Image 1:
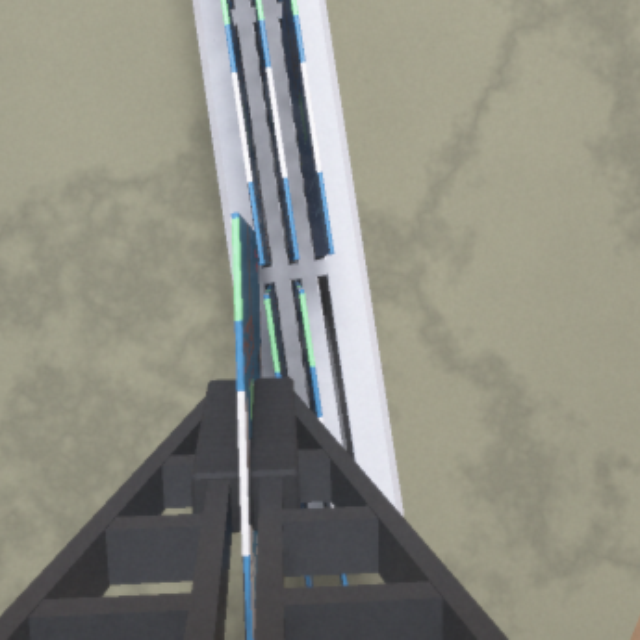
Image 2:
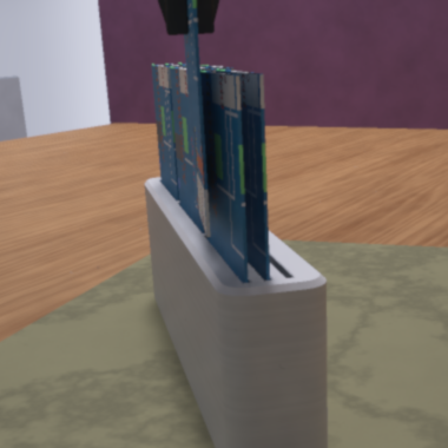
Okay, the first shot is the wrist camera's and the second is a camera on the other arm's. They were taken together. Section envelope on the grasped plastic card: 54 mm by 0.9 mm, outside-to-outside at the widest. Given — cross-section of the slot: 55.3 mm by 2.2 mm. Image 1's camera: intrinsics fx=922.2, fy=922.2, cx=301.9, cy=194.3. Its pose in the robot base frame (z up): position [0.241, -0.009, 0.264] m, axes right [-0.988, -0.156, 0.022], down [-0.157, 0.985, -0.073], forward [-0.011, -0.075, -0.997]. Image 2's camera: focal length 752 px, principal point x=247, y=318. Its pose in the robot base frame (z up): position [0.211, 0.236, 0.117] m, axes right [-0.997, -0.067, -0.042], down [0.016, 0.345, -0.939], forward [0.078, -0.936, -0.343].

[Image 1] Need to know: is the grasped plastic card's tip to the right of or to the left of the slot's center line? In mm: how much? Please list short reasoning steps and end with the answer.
Tip at x=259, y=362, slot at x=341, y=400
Gap along the axis ≈ 9.8 mm
Pushed straight in, it lands at x=260, y=357
Its miss has a component of 80.2 px left
Scale that way ≈ 4.53 px/mm
Offset = 80.2 / 4.53 = 17.7 mm
So: left, 17.7 mm
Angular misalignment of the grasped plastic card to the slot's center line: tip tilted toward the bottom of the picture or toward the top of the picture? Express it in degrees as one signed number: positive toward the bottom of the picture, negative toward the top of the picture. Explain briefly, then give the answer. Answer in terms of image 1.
Tip at x=259, y=362
50 mm back along its center line: x=252, y=397
If it were straight, that would be at x=252, y=397
The difference has a component of 0.0 px toward the top of the picture
At about 6.48 px/mm, that's 0.0 / 6.48 = 0.0 mm
Its rear end leans asin(0.0 / 50) = 0° that way
So: 0
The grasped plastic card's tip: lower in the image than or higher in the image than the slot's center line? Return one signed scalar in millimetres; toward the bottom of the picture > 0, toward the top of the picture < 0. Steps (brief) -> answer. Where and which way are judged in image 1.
Tip at x=259, y=362, slot at x=341, y=400
Gap along the axis ≈ 9.8 mm
Pushed straight in, it lands at x=260, y=357
Its miss has a component of 42.8 px toward the top of the picture
Scale that way ≈ 4.58 px/mm
Offset = 42.8 / 4.58 = 9.3 mm
So: -9.3
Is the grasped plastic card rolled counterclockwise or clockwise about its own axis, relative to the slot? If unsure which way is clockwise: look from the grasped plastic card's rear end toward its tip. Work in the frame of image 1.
clockwise
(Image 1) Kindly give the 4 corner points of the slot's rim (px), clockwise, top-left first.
x=317, y=277, x=327, y=276, x=364, y=525, x=354, y=527
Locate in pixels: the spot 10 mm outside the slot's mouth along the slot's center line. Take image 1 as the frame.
x=344, y=407
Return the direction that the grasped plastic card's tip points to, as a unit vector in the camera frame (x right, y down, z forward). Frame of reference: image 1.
[-0.02, 0.07, 1.00]
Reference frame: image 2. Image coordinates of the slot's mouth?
x=264, y=252
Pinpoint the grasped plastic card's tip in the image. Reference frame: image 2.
x=201, y=216
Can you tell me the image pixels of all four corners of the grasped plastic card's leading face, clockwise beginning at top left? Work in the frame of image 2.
x=195, y=200, x=197, y=200, x=210, y=236, x=206, y=236
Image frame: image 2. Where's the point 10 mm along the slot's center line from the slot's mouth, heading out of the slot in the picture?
x=263, y=219
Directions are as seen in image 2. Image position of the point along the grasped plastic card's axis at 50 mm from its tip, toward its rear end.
x=190, y=41
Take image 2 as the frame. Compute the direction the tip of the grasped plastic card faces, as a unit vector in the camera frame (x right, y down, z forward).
[0.04, 0.94, 0.34]
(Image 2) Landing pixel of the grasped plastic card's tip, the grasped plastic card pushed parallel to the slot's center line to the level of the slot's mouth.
x=203, y=248
